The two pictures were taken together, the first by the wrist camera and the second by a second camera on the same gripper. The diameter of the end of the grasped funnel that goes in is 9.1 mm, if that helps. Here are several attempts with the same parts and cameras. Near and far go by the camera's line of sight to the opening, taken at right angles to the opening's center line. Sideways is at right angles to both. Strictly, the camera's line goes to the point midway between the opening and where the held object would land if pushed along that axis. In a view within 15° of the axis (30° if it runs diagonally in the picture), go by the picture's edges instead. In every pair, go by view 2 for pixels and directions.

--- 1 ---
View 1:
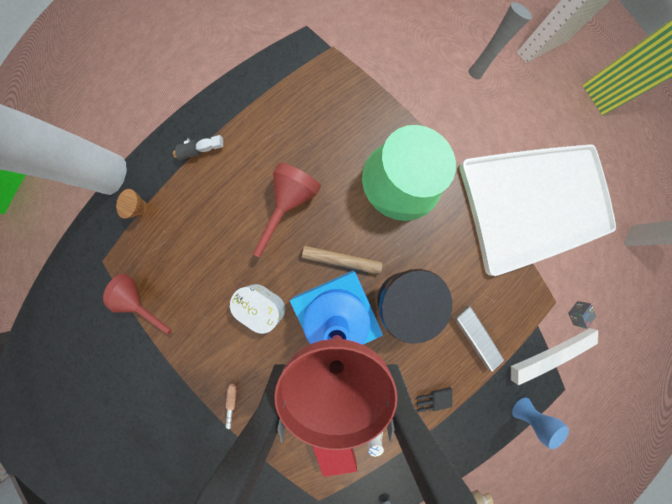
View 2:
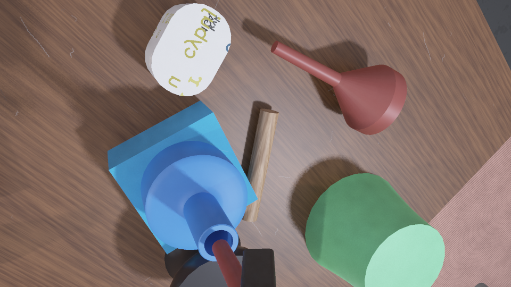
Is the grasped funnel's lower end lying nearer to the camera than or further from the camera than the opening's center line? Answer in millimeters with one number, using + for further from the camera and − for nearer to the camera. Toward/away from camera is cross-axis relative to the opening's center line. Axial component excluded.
-0.1

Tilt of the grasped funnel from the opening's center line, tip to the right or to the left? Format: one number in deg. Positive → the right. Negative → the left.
-0.1

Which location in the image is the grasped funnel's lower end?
(220, 247)

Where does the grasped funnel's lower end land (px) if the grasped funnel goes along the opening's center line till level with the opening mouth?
(218, 243)

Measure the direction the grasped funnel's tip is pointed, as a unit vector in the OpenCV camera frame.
[-0.35, -0.30, 0.89]

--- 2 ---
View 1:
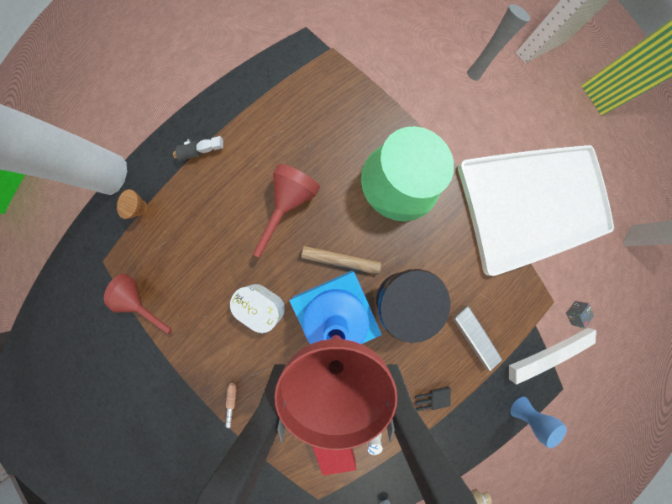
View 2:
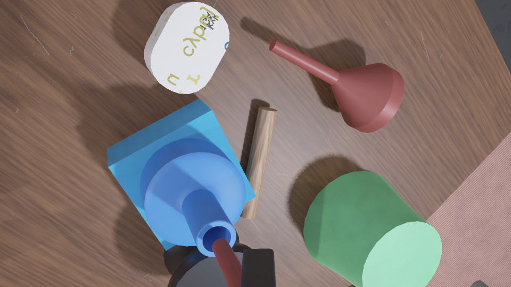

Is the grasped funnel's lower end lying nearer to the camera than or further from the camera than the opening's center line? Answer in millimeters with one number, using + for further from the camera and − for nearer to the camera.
0.0

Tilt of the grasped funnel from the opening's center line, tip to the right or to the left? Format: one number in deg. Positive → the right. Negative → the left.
0.0

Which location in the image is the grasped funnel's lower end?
(220, 246)

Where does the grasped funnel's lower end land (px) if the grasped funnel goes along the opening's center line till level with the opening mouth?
(216, 239)

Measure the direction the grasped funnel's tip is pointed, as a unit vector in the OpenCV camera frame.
[-0.35, -0.30, 0.89]

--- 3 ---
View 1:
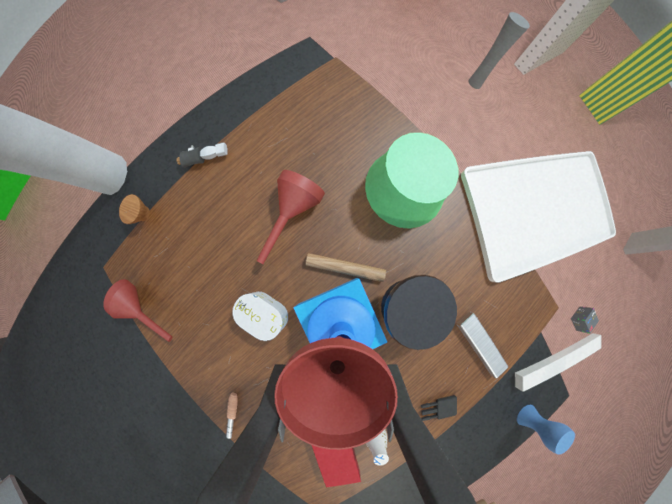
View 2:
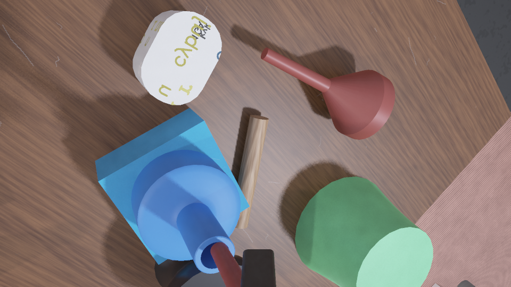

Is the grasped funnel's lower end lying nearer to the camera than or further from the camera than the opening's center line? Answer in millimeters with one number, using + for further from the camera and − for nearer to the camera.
-1.8

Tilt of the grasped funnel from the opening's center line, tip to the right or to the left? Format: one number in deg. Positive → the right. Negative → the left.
1.5

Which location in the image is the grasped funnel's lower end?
(218, 249)

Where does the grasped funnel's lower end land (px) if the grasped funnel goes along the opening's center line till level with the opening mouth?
(218, 249)

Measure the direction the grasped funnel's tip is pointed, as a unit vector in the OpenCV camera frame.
[-0.36, -0.28, 0.89]

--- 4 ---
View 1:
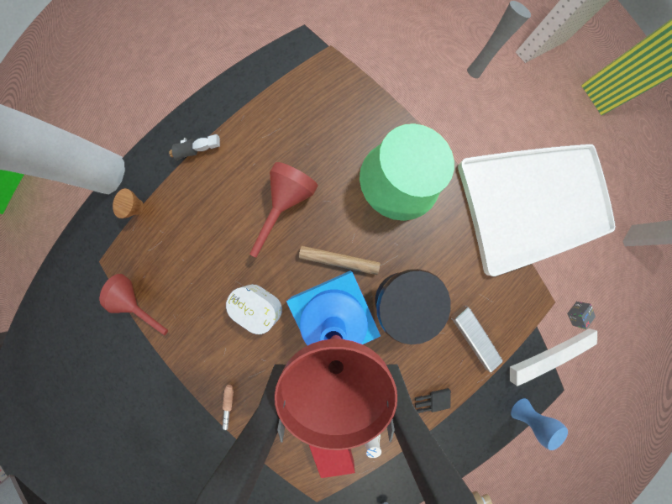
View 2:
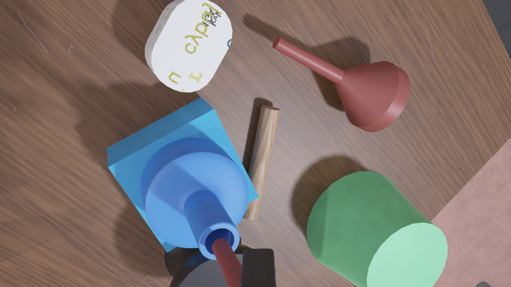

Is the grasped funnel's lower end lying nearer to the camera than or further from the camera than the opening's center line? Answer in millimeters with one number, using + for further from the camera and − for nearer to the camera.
1.6

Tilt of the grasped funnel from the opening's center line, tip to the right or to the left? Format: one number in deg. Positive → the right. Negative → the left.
0.0

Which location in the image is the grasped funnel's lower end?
(220, 246)

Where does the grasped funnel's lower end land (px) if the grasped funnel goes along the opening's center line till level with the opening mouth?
(219, 245)

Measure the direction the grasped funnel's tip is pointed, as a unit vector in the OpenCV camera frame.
[-0.35, -0.30, 0.89]

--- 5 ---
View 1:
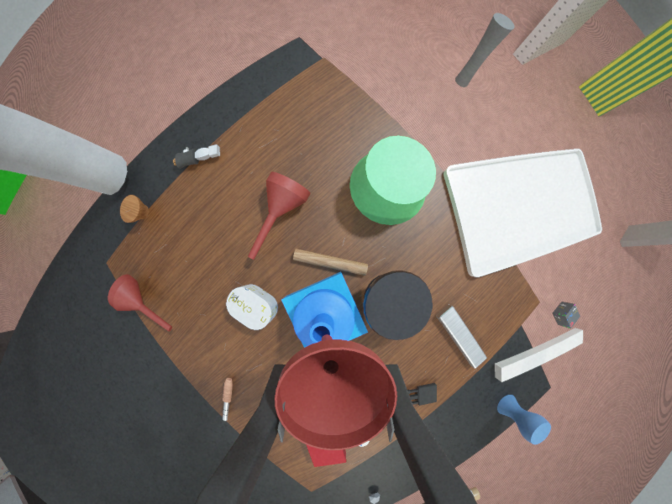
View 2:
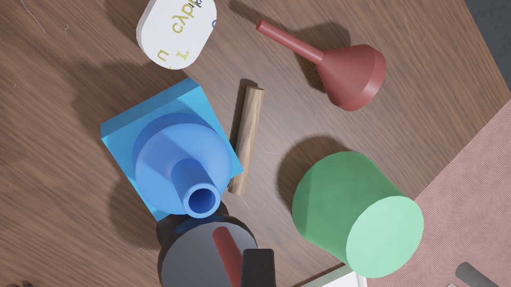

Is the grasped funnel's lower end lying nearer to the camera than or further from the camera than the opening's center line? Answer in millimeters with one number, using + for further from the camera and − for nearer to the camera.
5.4

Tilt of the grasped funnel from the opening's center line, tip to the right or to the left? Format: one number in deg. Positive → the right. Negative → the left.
2.0

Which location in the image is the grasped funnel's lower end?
(220, 233)

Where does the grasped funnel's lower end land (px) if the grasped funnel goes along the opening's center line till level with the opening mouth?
(207, 209)

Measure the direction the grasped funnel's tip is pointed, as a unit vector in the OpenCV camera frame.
[-0.34, -0.37, 0.86]

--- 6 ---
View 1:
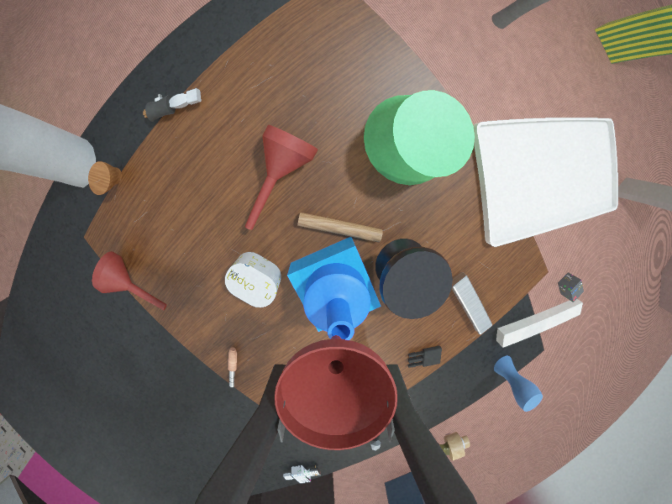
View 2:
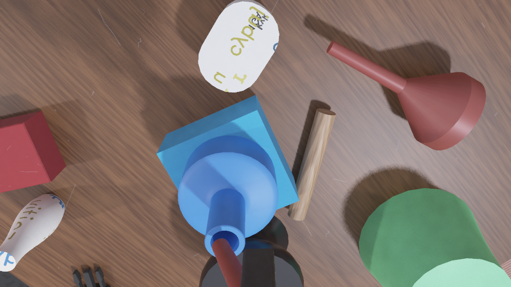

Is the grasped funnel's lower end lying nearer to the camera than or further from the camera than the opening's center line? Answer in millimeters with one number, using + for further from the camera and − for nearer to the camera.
-3.5

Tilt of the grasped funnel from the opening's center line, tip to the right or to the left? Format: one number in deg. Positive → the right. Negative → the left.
-18.2

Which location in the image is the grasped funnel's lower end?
(220, 246)

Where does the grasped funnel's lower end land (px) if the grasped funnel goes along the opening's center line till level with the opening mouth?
(221, 235)

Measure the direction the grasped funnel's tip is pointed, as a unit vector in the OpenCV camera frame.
[-0.35, -0.30, 0.89]
